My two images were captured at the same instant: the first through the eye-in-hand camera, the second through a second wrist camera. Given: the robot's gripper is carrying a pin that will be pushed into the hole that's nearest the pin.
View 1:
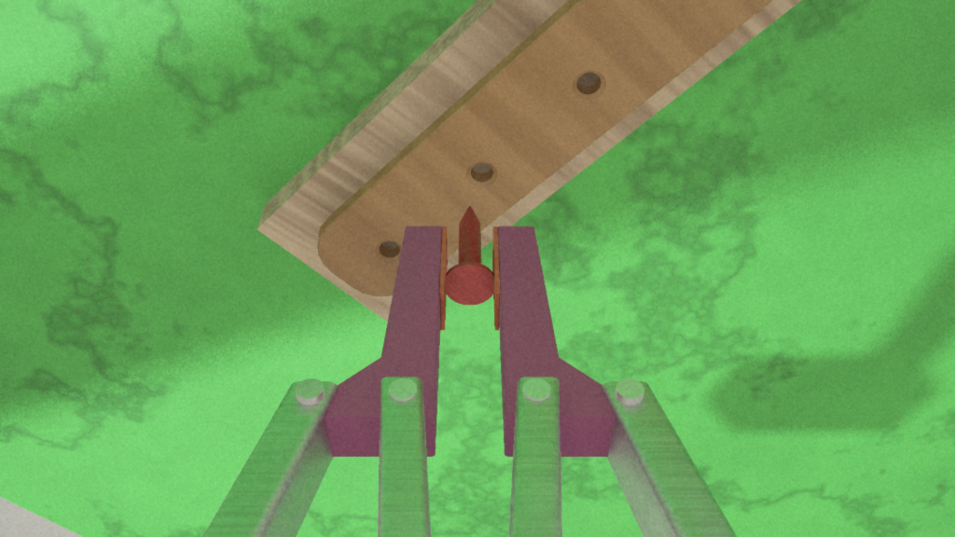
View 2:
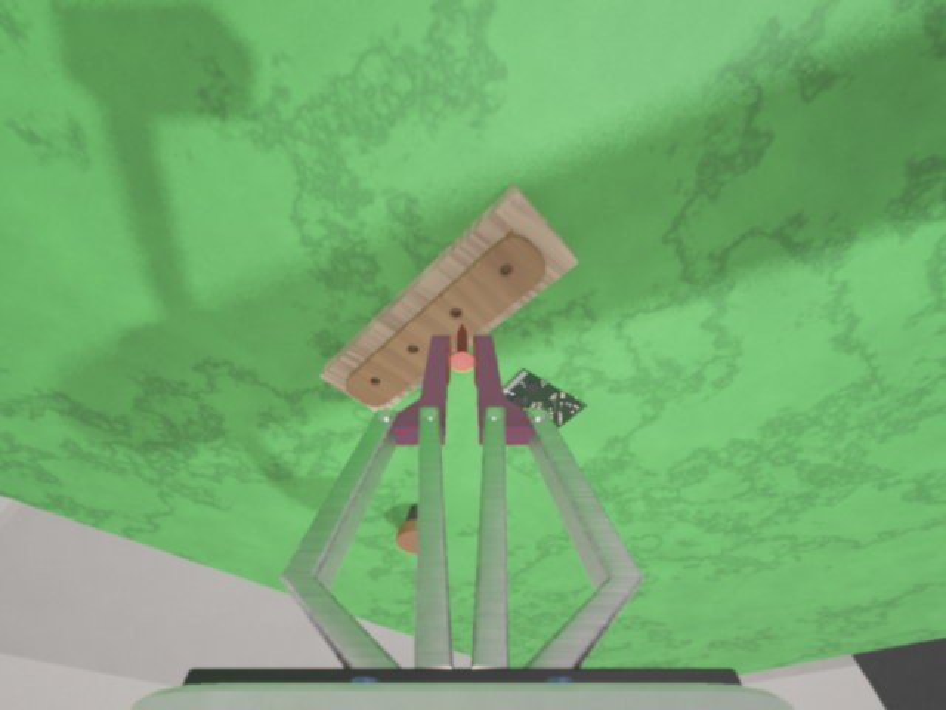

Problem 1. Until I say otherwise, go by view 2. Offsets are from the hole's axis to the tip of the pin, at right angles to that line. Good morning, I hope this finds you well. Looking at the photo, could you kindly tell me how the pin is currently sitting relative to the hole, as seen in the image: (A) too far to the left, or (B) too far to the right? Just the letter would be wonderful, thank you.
B
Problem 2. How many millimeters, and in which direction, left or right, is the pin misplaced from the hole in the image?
2.9 mm, right
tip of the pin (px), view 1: (469, 207)
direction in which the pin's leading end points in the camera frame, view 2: [0.00, -0.63, 0.78]
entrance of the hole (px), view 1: (481, 174)
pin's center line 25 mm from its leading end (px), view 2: (462, 357)
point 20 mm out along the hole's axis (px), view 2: (455, 336)
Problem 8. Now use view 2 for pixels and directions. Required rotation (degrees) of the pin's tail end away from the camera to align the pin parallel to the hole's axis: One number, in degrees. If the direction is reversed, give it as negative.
0
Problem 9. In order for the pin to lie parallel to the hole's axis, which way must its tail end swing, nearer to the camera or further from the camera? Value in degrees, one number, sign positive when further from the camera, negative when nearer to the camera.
0
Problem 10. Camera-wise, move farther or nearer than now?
Farther
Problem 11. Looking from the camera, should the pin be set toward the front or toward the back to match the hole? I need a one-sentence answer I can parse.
It should be set toward the back.
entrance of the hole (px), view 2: (456, 313)
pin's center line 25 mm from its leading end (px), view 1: (469, 276)
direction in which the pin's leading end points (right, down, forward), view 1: [0.00, -0.63, 0.78]
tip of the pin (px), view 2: (462, 324)
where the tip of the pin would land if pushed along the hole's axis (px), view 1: (469, 179)
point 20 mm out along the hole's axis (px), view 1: (483, 223)
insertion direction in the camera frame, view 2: [0.00, -0.63, 0.78]
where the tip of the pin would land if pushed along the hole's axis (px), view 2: (462, 311)
